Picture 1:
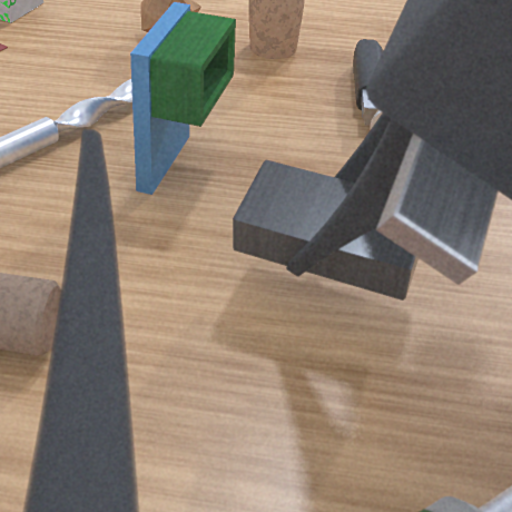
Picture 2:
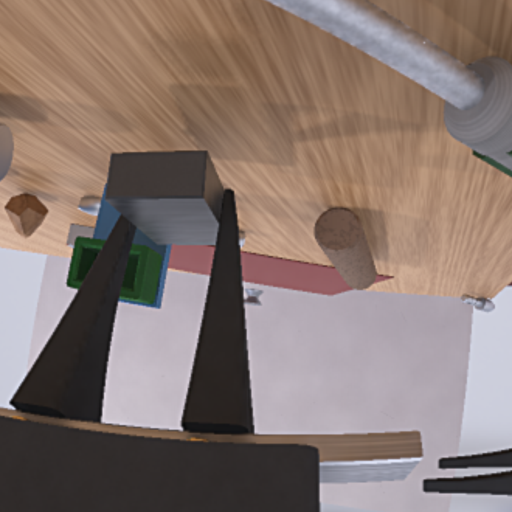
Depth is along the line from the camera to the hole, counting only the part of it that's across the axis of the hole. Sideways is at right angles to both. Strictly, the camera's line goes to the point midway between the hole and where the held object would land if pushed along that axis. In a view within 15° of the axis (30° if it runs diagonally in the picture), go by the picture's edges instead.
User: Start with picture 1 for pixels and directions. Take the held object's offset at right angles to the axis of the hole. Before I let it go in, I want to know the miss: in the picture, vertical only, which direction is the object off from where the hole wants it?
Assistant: Down
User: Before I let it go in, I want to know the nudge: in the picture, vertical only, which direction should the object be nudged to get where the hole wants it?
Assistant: Up
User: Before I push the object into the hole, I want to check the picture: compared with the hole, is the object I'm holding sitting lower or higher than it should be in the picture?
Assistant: lower
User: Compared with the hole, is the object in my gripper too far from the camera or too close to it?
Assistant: It's too close to the camera.
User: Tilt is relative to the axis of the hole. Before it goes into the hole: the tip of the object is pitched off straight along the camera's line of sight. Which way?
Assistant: Away from the lens
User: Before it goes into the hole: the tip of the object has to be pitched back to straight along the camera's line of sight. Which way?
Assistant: Toward the lens
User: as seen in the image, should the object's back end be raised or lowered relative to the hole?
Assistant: it should be raised.
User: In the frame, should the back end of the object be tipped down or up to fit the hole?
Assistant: up
